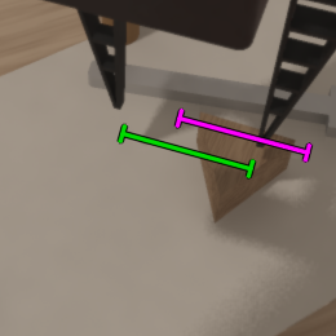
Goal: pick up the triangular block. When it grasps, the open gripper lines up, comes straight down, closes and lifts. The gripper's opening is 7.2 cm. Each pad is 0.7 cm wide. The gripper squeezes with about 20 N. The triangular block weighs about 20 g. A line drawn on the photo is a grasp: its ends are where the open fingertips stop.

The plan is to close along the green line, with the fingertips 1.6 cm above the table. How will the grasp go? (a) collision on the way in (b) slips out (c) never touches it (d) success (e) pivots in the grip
a
